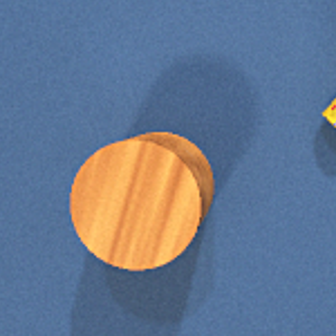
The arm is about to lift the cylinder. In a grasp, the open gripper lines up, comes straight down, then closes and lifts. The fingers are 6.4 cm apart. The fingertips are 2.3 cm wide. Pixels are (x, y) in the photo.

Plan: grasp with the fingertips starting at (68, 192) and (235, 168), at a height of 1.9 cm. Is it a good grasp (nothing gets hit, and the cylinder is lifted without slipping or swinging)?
Yes.
